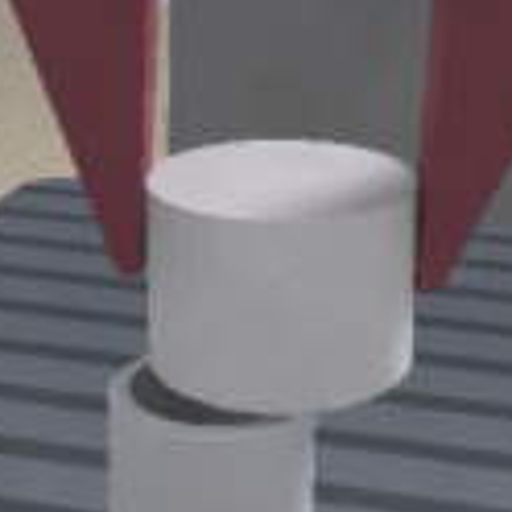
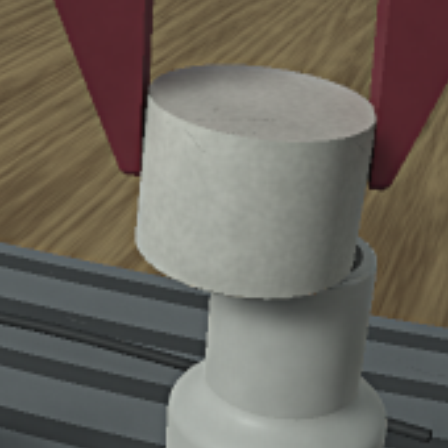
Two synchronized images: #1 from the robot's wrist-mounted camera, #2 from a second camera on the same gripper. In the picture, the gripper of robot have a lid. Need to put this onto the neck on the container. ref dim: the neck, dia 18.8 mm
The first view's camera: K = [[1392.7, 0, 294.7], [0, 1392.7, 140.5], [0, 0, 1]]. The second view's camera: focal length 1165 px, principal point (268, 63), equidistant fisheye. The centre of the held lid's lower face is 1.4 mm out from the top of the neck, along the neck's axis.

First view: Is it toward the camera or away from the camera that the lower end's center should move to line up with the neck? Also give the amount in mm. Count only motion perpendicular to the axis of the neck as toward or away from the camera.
toward, 4 mm
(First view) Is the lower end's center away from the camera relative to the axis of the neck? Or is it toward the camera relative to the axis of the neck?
away
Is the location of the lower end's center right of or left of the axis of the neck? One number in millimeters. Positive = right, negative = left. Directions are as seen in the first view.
6
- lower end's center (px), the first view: (280, 356)
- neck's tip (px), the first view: (213, 386)
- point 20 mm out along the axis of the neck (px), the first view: (217, 176)
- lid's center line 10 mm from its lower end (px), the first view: (281, 255)
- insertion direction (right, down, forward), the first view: [-0.04, 0.96, 0.28]
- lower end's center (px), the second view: (244, 248)
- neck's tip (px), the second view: (296, 249)
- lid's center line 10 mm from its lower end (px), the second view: (255, 165)
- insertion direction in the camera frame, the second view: [-0.09, 0.96, 0.28]
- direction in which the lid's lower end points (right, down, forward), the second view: [-0.12, 0.95, 0.28]
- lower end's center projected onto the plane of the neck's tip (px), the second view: (243, 259)
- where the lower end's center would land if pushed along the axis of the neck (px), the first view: (280, 370)
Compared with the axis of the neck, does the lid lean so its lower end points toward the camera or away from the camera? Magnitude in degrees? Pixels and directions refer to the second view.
0°
